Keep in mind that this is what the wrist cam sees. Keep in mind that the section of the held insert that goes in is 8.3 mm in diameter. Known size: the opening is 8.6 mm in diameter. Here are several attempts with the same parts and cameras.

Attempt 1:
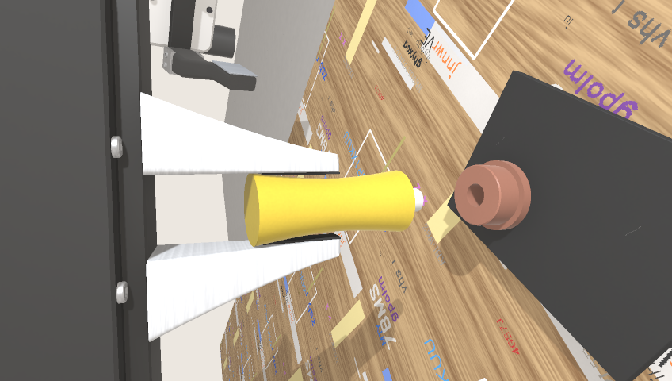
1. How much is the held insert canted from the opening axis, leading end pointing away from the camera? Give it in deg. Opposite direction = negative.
0
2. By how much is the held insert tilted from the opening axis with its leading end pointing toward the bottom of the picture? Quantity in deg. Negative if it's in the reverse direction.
-3
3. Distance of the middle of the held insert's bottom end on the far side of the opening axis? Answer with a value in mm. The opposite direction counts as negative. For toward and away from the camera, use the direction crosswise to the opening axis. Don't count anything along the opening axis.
4
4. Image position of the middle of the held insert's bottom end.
(416, 199)
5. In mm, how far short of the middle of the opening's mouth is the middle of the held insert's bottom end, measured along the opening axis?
24 mm

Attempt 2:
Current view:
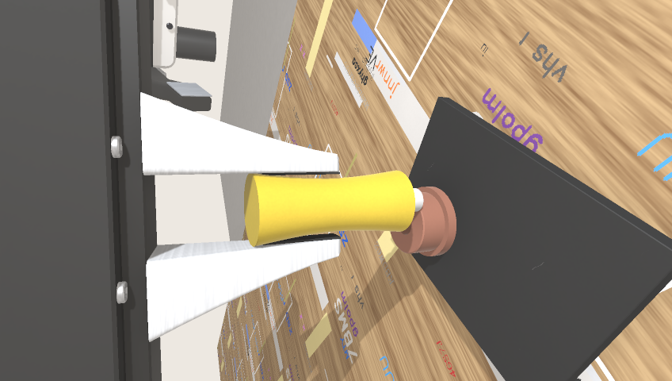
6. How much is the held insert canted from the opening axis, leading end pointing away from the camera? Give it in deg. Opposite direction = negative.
0
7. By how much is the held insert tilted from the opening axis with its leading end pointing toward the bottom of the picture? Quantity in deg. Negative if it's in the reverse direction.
0
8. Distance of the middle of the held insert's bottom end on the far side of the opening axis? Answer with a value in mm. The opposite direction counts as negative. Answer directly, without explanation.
-9
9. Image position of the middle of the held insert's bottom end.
(416, 199)
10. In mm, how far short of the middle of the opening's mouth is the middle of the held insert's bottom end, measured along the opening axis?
0 mm

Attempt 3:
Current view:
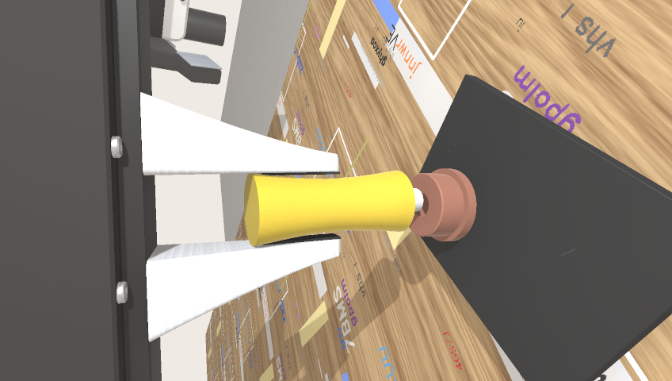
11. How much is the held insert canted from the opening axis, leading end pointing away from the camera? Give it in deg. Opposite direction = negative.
-1
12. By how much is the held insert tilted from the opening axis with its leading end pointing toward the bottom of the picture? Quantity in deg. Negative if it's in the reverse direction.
-3
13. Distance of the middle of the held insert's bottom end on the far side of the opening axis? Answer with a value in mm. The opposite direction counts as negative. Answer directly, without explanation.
0
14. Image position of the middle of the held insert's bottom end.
(416, 199)
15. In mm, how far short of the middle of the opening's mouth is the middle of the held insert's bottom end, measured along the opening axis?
2 mm

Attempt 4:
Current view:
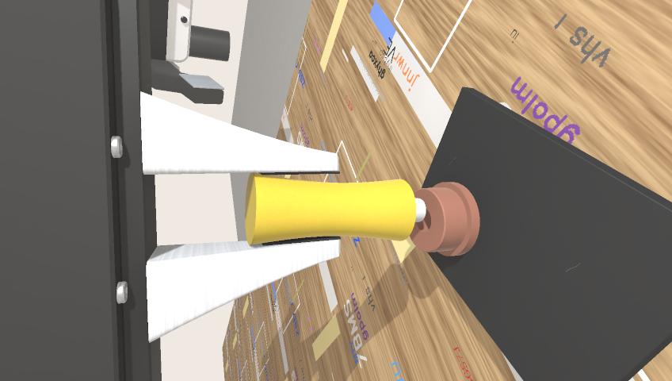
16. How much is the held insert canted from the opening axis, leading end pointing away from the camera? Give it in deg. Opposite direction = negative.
-2
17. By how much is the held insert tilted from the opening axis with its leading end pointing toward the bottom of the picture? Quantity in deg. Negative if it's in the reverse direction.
2
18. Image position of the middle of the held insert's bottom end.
(419, 210)
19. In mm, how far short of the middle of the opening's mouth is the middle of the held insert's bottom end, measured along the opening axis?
2 mm

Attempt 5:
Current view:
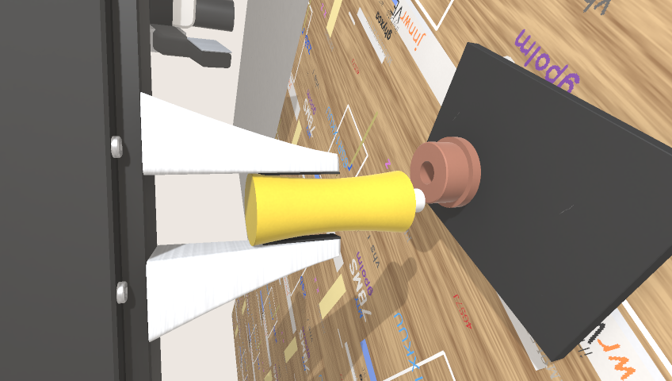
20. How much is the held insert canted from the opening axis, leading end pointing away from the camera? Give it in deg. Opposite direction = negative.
0
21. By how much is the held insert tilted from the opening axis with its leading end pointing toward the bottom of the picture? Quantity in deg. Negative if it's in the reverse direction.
0
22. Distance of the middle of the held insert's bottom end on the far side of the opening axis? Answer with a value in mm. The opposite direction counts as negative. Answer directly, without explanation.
-3
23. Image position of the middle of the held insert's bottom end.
(418, 200)
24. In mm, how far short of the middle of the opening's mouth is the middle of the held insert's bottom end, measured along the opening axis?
6 mm

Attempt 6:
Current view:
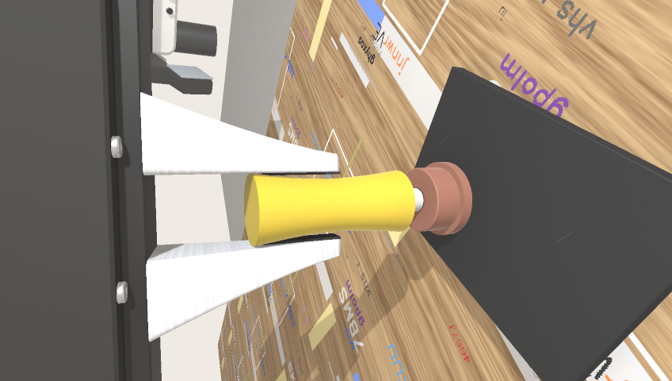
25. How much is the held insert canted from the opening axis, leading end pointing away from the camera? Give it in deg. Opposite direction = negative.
0
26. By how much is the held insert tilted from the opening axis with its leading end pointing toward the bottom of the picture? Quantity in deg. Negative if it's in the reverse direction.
0
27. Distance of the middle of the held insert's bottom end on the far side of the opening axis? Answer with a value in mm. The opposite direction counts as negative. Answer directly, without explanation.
0
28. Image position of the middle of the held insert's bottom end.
(416, 199)
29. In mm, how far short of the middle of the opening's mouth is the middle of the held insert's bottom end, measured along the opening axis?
0 mm

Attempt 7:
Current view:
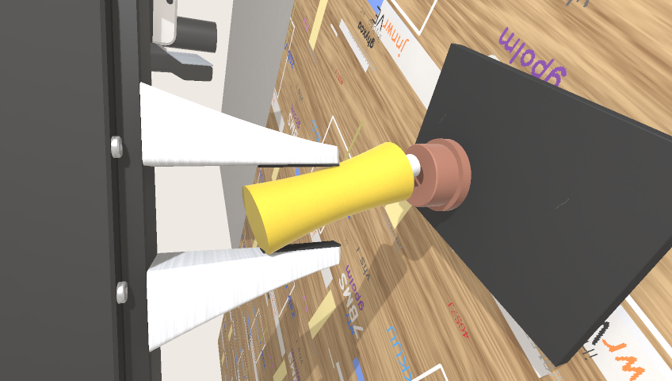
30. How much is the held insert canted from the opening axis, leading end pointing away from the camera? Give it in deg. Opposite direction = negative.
0
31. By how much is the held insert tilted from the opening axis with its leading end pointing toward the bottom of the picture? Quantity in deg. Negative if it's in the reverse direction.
-15
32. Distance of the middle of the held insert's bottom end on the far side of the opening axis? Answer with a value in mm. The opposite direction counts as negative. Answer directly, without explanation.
-1
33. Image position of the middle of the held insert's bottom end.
(412, 165)
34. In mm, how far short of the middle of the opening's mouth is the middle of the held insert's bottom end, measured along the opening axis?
2 mm
